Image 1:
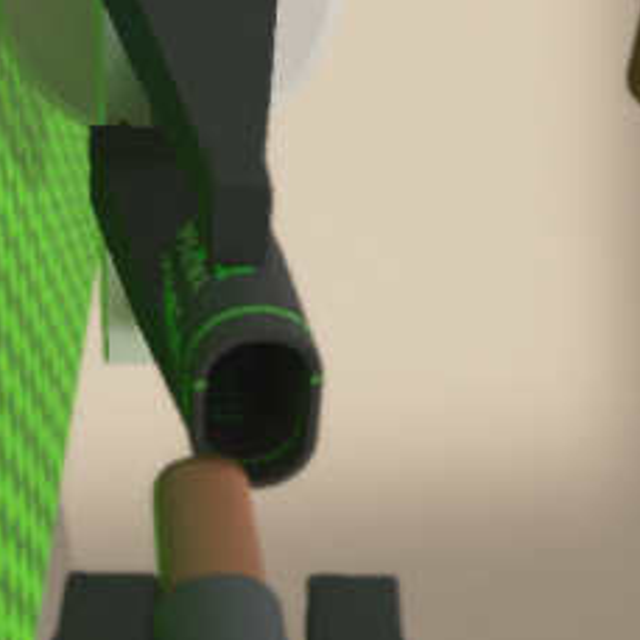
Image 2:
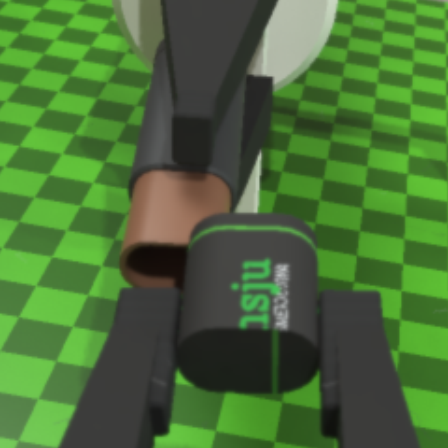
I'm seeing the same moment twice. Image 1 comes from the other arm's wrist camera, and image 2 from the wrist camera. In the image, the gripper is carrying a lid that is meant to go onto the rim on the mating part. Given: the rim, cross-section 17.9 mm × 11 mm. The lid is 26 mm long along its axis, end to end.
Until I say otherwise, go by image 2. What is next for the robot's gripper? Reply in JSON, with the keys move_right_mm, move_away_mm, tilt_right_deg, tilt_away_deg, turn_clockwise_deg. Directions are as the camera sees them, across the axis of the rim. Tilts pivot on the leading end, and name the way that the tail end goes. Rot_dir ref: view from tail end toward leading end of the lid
{"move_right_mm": -13.2, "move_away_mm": 7.2, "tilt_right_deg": 0, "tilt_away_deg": -3, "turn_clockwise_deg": 3}
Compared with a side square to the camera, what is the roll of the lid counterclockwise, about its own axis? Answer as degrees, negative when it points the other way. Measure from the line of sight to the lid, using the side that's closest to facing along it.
3
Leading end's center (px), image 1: [257, 413]
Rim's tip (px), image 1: [201, 518]
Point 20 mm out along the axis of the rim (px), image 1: [188, 419]
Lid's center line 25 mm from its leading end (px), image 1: [223, 297]
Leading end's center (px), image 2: [253, 245]
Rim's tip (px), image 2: [172, 268]
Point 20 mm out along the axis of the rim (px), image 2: [160, 350]
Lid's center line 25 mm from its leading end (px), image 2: [248, 356]
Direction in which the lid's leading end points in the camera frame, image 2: [0.00, -0.71, 0.70]
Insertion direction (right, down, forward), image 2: [0.00, -0.67, 0.74]
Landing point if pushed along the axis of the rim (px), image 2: [253, 243]
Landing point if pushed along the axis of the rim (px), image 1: [257, 416]
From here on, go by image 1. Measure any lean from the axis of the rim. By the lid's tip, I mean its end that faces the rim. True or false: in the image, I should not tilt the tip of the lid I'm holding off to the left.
False
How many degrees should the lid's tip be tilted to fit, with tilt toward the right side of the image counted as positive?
-3°
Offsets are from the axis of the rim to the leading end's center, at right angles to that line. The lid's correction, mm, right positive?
-8 mm
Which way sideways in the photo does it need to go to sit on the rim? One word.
left
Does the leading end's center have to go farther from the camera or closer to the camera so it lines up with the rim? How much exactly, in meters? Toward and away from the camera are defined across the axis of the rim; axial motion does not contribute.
Farther, 0.013 m
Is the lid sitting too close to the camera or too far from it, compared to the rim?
Too close
